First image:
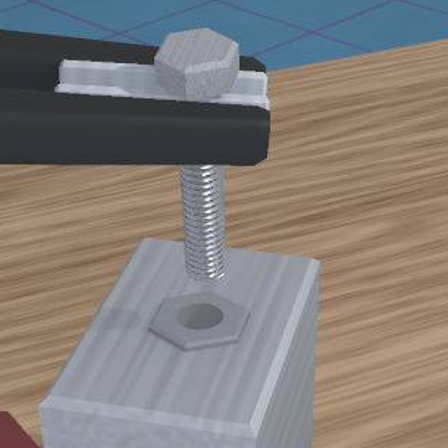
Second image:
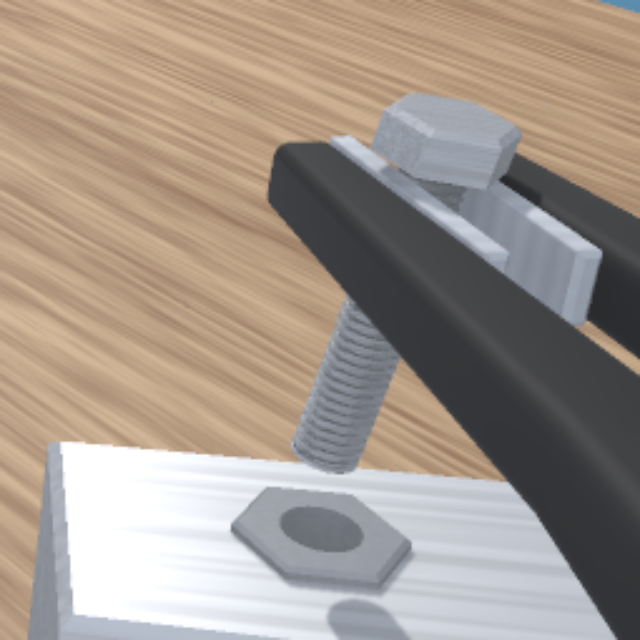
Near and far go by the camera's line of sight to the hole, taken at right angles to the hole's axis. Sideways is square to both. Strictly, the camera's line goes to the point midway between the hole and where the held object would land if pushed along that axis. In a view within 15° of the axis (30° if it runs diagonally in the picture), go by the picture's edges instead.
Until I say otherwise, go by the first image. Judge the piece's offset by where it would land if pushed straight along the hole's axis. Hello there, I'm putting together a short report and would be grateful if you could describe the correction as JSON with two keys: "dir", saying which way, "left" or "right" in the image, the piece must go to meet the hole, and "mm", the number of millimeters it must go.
{"dir": "left", "mm": 1}
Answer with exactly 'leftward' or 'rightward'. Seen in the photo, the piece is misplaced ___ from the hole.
rightward
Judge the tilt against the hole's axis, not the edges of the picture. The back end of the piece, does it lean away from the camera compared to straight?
No
